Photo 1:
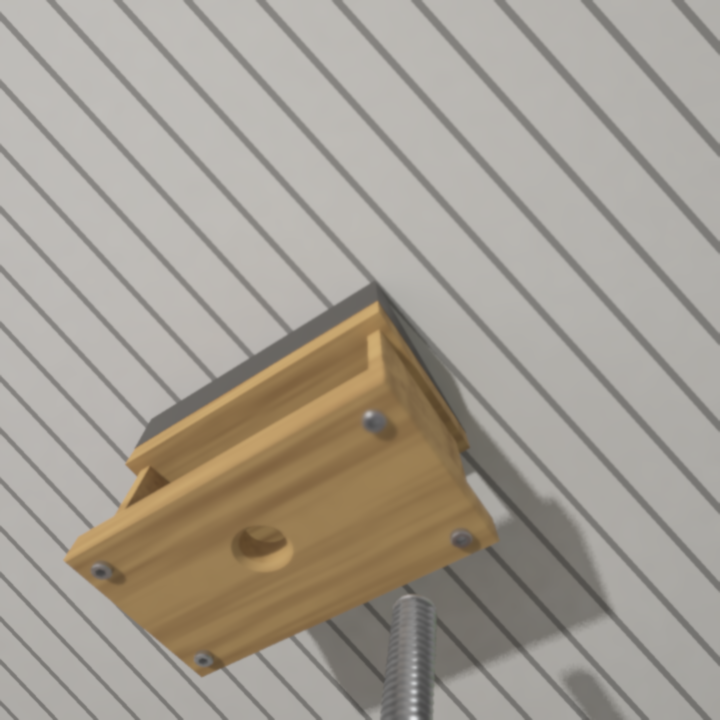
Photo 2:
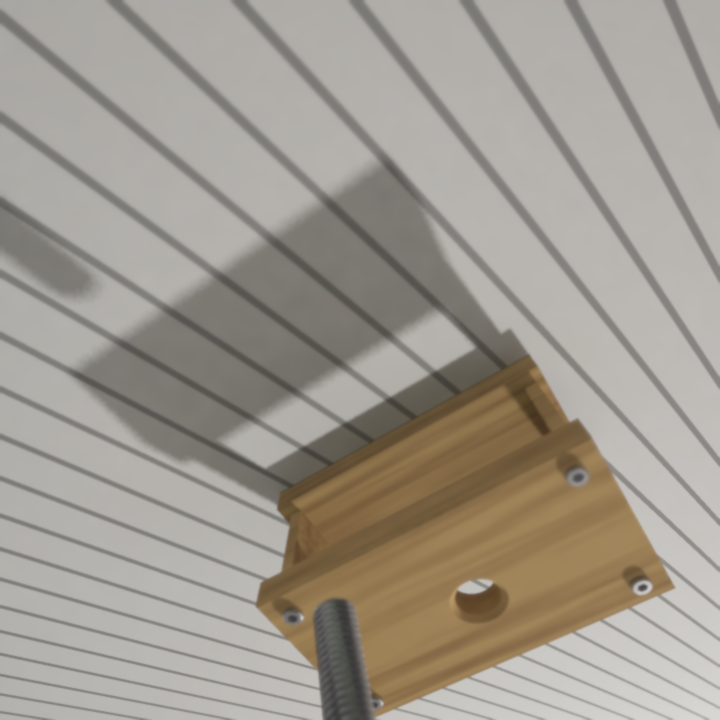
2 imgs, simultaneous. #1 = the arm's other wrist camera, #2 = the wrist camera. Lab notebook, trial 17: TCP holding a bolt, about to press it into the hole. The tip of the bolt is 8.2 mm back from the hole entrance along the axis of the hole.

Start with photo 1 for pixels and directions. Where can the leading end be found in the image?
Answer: (415, 609)

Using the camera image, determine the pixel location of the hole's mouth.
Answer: (262, 549)

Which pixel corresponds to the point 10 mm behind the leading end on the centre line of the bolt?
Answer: (411, 659)

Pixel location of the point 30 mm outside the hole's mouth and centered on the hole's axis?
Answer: (227, 710)

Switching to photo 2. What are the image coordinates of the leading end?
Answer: (334, 612)

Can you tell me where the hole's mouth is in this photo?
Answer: (479, 601)

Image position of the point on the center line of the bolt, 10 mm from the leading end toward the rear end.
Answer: (341, 662)

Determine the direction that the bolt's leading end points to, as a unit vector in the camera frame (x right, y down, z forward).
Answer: [-0.15, -0.39, 0.91]

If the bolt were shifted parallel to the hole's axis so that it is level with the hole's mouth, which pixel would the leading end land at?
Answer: (336, 578)

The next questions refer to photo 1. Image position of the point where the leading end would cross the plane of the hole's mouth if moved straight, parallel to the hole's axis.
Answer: (411, 573)

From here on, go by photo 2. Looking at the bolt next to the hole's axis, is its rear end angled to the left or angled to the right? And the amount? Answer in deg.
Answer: Right, 8.8 degrees

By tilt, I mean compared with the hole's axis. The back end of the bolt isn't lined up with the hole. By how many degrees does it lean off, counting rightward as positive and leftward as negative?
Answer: +8.8°

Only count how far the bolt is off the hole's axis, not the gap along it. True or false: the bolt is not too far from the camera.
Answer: True

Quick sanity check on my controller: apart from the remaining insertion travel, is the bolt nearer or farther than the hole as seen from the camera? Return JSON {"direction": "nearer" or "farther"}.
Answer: {"direction": "nearer"}

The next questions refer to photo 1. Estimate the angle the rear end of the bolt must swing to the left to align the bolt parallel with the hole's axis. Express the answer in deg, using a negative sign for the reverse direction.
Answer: -8.9

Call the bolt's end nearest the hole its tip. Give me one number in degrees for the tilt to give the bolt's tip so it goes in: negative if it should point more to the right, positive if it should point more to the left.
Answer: +8.9°
